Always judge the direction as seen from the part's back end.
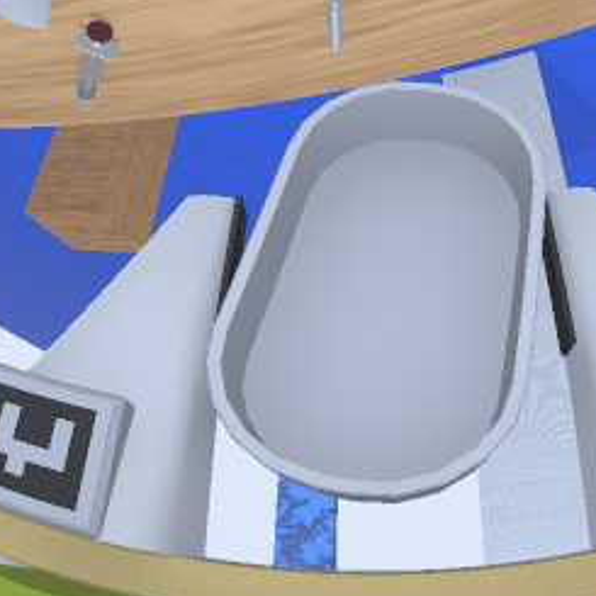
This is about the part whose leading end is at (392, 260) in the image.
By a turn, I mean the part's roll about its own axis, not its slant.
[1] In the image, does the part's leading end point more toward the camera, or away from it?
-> toward

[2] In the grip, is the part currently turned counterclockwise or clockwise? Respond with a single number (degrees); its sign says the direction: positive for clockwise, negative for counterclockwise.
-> -13

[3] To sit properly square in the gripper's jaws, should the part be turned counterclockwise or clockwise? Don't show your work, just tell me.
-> clockwise
